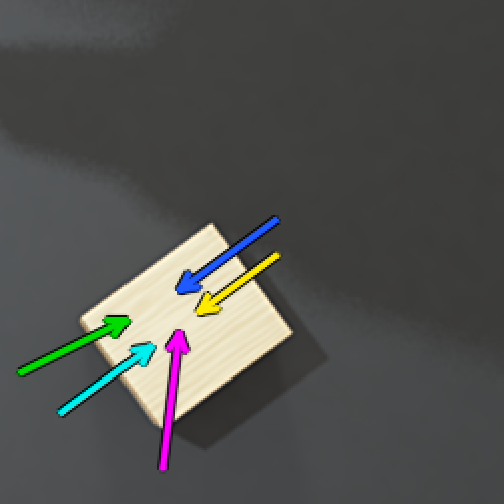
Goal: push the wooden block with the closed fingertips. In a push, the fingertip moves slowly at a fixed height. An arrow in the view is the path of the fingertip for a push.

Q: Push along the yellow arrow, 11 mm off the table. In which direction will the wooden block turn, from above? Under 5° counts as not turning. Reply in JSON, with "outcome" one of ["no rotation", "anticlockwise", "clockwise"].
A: {"outcome": "no rotation"}
